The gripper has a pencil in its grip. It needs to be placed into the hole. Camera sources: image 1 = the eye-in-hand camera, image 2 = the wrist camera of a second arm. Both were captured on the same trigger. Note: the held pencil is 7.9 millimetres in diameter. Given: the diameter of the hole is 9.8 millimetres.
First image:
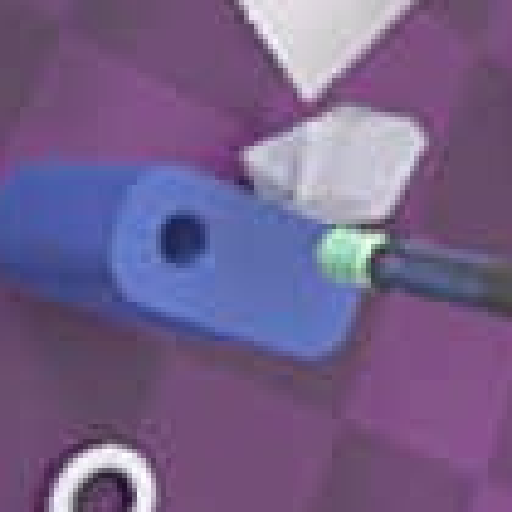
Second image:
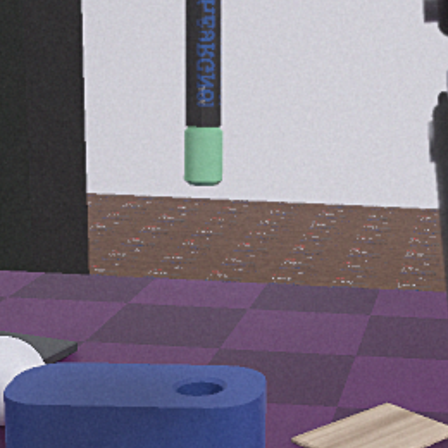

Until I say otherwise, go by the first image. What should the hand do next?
Swing the pencil's rear end 4° toward the top of the picture, pivoting on its leading end. Shift the pencil 0.0010 m further from the camera. Then push it straight in.

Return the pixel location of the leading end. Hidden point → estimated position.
(335, 254)

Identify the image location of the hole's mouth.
(186, 240)

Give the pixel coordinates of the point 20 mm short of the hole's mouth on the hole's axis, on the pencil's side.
(251, 246)

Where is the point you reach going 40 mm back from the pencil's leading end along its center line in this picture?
(508, 289)

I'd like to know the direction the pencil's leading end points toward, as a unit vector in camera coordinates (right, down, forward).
[-0.72, -0.10, 0.69]

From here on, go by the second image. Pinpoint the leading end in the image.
(203, 184)

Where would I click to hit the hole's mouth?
(199, 386)

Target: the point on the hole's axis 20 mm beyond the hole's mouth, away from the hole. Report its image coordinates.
(199, 296)

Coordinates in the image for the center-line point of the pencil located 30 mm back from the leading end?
(203, 38)

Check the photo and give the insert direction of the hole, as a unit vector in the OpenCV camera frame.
[-0.03, 0.98, 0.20]

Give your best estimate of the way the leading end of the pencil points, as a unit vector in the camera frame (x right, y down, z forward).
[-0.03, 0.99, 0.13]

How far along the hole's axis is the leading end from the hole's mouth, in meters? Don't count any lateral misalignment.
0.0441 m

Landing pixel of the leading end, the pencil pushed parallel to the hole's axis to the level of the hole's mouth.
(204, 385)

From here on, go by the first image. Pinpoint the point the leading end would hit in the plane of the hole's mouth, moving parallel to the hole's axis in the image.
(181, 240)
